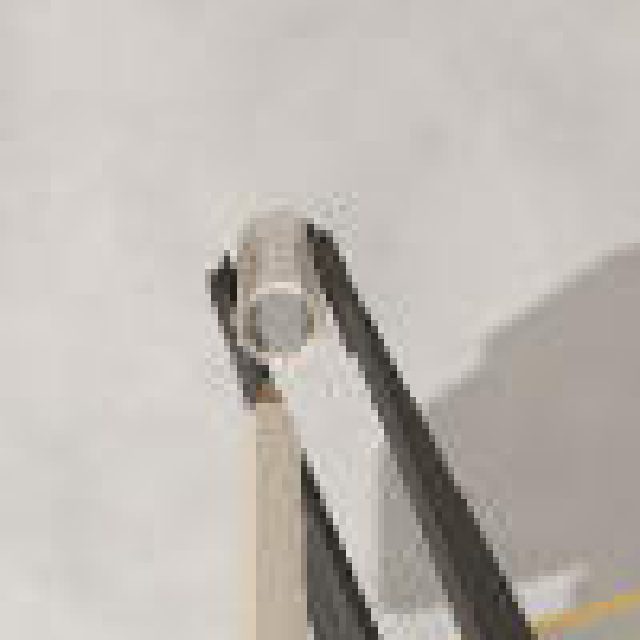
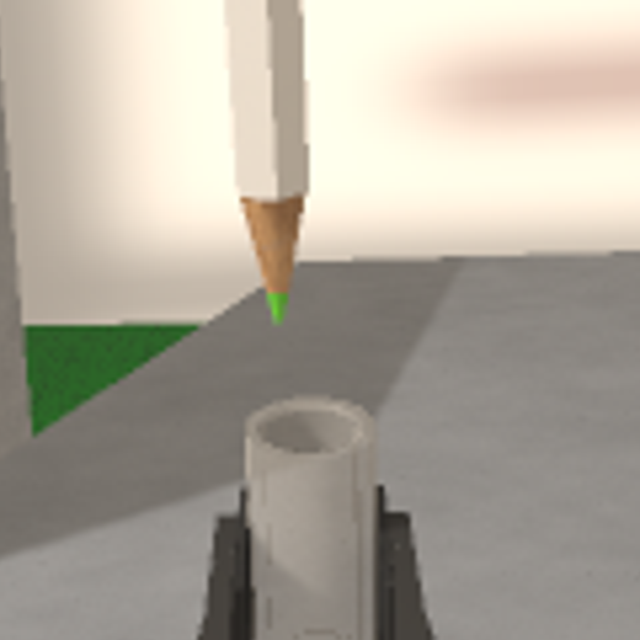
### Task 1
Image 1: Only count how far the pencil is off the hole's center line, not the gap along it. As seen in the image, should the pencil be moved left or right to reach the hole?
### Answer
Right
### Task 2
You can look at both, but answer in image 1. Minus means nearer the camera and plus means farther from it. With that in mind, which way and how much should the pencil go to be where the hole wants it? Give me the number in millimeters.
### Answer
-3.5 mm
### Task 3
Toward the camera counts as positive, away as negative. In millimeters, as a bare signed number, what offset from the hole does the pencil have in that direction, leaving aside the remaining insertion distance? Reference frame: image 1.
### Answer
-3.5
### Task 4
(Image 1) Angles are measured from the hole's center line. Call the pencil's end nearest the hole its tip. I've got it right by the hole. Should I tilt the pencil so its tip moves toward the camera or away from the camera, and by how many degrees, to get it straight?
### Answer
Tip away from the camera, 2°
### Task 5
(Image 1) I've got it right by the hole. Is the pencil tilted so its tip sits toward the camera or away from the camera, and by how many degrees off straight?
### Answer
Tip toward the camera, 2°
